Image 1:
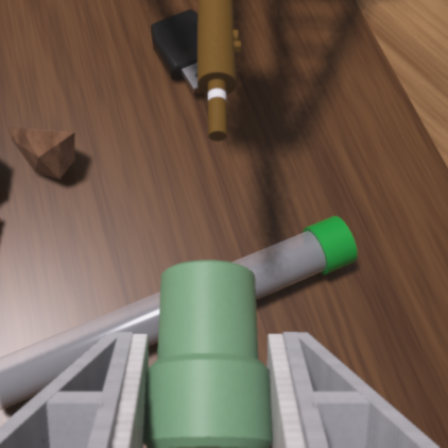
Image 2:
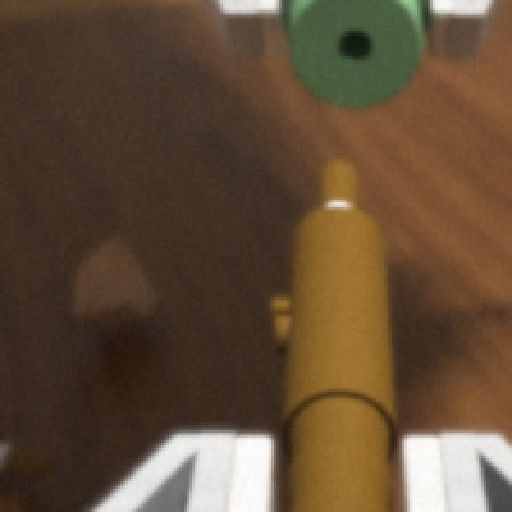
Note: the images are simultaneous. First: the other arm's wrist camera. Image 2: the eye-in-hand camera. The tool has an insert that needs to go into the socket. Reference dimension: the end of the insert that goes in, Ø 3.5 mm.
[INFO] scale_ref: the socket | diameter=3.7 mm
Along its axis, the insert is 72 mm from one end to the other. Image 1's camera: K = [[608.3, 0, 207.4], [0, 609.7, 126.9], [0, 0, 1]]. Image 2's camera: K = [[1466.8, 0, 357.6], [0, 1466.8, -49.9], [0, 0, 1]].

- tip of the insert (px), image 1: (217, 136)
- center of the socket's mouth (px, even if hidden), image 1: (207, 275)
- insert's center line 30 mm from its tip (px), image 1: (215, 18)
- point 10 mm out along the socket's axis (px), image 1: (207, 215)
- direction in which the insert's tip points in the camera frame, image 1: [0.01, 0.82, -0.58]
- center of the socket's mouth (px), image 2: (355, 46)
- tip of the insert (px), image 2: (337, 177)
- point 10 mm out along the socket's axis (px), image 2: (356, 79)
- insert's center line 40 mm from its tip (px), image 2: (339, 474)
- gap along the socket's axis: 26.8 mm
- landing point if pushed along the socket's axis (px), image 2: (338, 73)
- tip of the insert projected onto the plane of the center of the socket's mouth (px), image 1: (219, 281)
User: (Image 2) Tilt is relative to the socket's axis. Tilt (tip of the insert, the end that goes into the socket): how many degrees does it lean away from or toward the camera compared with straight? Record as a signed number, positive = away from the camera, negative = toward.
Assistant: -4°
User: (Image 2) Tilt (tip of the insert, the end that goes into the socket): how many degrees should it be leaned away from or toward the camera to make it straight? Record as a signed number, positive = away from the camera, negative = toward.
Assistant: 4°
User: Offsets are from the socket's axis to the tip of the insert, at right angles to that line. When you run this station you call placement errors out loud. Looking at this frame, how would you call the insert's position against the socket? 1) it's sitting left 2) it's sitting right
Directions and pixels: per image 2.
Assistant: 1
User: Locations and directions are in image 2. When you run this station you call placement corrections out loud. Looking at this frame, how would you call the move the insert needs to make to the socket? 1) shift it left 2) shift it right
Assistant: 2
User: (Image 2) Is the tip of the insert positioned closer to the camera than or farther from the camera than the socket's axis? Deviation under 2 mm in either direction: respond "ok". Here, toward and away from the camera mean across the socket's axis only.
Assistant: farther
